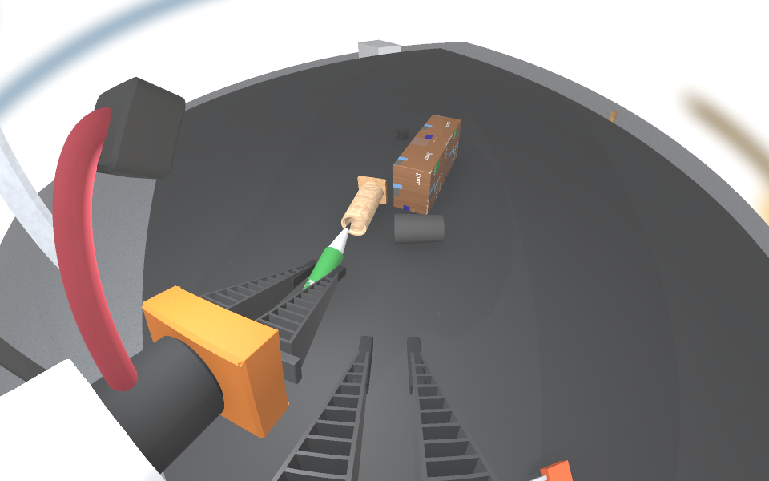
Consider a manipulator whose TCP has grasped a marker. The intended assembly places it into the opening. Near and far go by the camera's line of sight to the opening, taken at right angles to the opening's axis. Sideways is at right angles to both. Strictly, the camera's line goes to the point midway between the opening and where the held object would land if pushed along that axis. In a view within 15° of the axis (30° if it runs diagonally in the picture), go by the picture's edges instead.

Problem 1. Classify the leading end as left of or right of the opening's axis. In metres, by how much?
left, 0.0041 m

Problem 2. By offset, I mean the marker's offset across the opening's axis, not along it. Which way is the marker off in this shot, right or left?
It's off to the left.

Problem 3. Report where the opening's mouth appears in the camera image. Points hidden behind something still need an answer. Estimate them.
[353, 226]

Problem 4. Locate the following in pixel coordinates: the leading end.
[350, 222]

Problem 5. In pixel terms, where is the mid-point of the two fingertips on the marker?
[328, 267]

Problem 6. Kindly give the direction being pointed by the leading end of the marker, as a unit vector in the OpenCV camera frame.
[0.30, -0.71, 0.63]

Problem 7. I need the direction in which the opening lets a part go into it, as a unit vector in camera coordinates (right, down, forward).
[0.29, -0.72, 0.63]

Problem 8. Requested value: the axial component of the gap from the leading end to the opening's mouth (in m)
0.0012 m

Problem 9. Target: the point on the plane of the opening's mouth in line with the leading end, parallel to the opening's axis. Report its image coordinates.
[350, 222]
